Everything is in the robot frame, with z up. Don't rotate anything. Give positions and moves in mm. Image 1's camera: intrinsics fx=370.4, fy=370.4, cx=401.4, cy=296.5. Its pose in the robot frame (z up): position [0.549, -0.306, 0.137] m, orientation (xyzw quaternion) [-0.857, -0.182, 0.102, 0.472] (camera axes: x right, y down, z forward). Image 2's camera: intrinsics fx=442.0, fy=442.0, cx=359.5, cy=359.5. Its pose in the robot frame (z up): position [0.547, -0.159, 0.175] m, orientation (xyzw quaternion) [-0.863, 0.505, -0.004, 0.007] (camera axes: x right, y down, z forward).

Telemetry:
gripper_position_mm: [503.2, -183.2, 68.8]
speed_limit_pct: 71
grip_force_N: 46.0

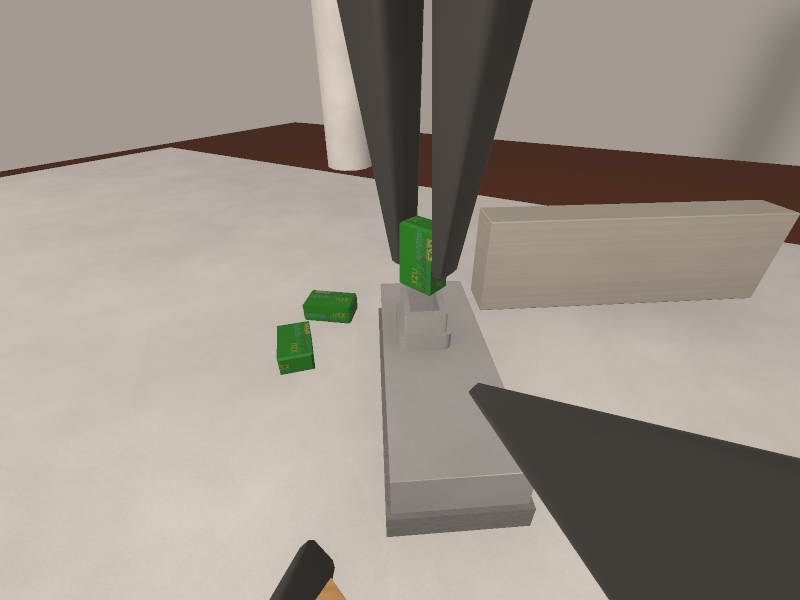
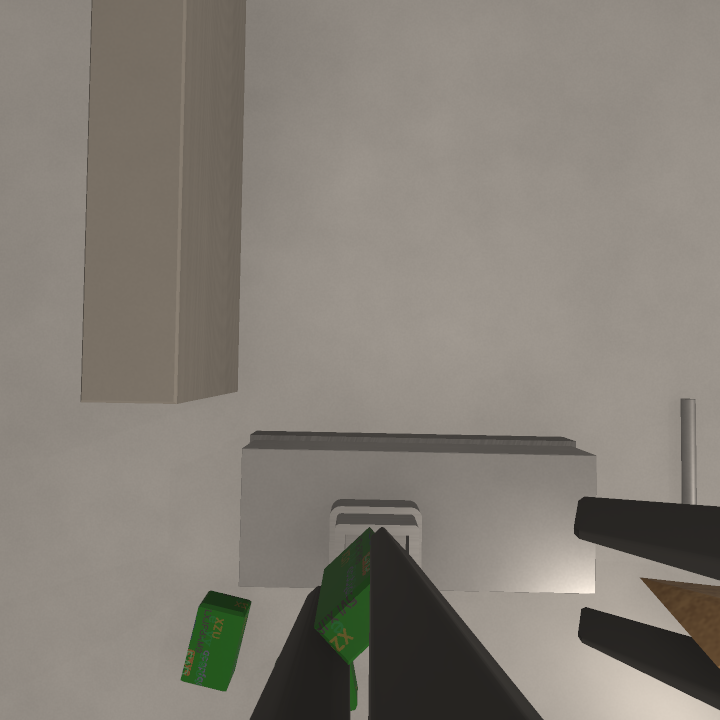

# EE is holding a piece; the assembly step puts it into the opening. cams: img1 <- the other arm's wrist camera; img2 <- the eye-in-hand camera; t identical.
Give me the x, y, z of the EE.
[503.2, -183.2, 68.8]
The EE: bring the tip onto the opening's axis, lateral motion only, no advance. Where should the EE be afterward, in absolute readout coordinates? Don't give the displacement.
[505.0, -187.2, 68.8]
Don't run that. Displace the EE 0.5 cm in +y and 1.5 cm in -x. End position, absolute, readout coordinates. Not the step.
[488.2, -178.2, 68.8]
